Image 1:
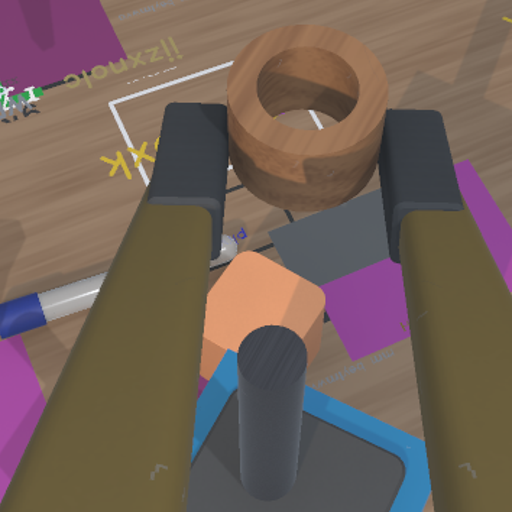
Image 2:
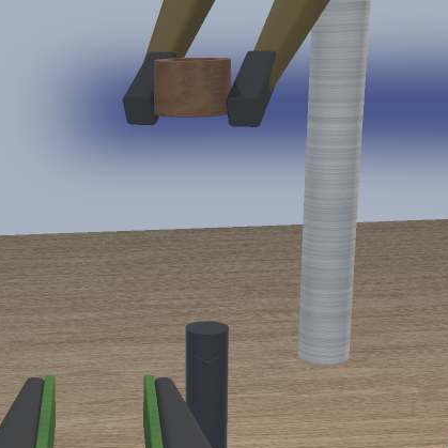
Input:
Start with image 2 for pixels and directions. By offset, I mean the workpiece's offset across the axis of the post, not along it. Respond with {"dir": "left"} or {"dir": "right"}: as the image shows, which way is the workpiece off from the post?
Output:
{"dir": "left"}

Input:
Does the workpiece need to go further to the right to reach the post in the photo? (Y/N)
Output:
Y

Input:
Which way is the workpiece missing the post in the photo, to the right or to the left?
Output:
It's missing it to the left.

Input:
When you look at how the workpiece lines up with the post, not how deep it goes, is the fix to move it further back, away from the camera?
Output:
Yes
